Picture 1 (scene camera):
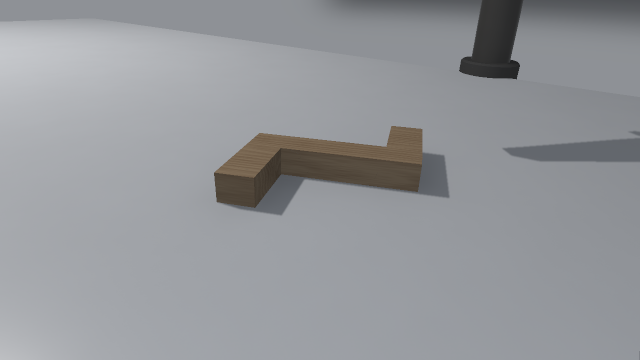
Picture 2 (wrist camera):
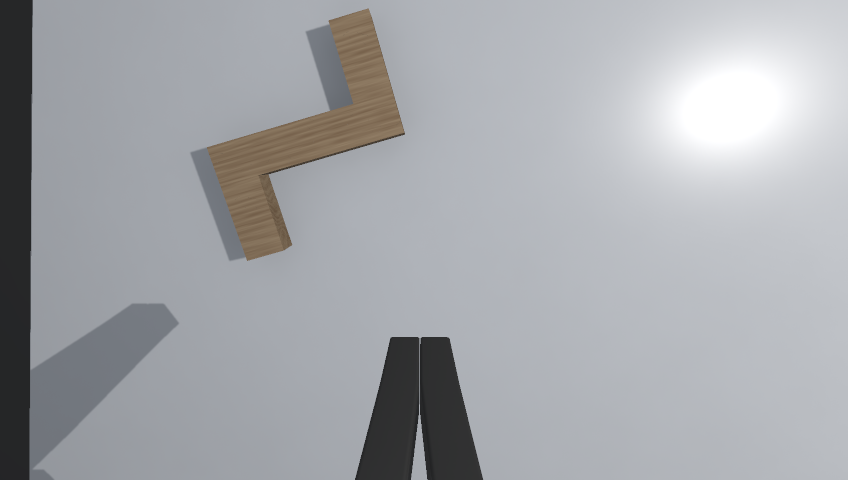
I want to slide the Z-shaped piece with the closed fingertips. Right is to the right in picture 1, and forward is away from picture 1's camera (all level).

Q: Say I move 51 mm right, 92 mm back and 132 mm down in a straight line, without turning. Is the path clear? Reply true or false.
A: true
